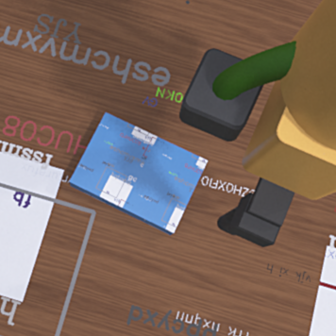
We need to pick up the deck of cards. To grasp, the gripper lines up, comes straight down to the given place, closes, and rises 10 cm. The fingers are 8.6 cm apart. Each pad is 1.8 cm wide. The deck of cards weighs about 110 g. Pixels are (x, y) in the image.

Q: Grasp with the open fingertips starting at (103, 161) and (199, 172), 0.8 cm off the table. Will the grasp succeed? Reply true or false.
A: false
